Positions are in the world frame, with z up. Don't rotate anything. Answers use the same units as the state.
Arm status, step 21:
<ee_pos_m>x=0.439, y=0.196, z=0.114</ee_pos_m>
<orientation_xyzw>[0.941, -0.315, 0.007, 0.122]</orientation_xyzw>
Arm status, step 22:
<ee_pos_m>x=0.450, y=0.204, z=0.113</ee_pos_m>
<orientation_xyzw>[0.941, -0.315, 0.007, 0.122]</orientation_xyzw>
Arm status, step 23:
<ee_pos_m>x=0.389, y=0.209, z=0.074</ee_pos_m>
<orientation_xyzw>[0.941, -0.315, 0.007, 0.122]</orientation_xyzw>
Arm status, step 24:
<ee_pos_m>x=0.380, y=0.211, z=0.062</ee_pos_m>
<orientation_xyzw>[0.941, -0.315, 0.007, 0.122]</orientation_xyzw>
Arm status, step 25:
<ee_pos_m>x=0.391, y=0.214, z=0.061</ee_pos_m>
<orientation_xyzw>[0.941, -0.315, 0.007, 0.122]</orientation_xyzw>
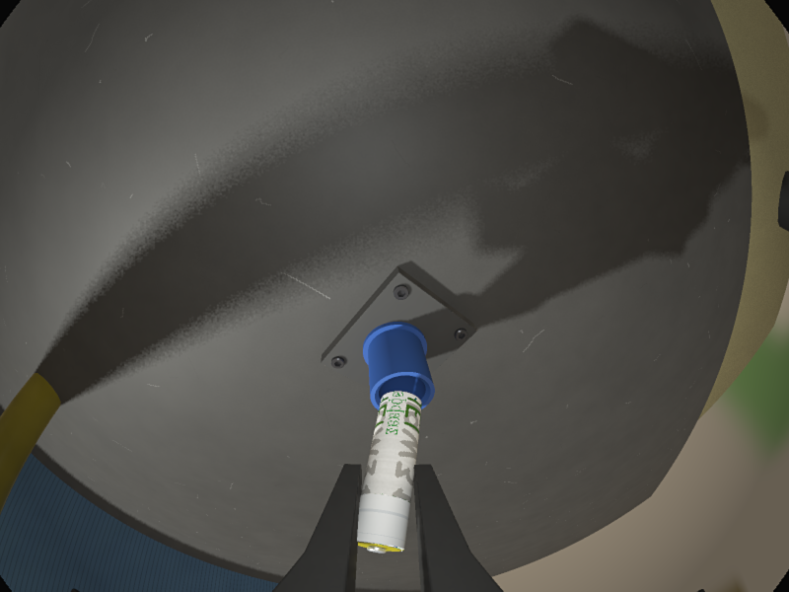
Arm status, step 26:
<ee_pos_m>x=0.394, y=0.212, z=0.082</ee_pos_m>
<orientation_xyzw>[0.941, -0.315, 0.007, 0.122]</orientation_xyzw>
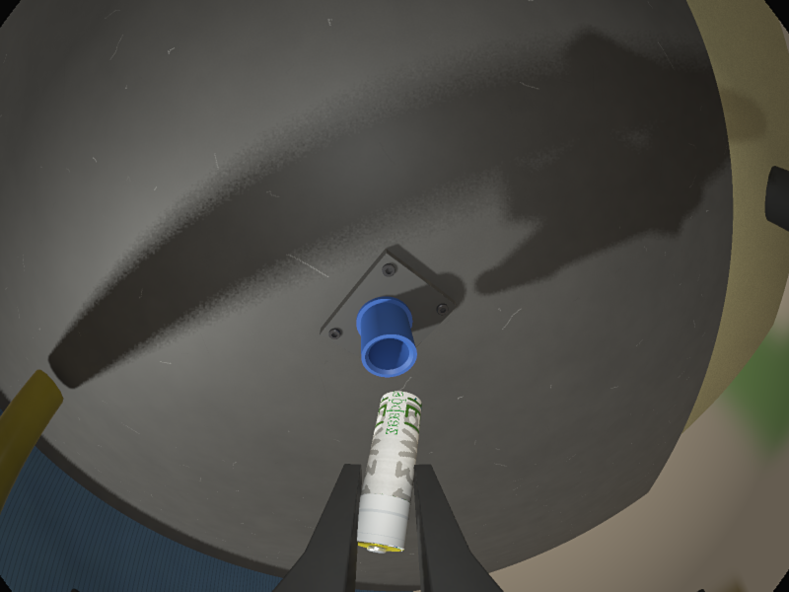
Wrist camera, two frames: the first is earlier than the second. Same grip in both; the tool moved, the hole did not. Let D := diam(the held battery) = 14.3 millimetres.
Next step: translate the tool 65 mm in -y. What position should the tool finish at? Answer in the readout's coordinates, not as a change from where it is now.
x=0.394, y=0.147, z=0.082

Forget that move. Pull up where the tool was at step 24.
x=0.380, y=0.211, z=0.062
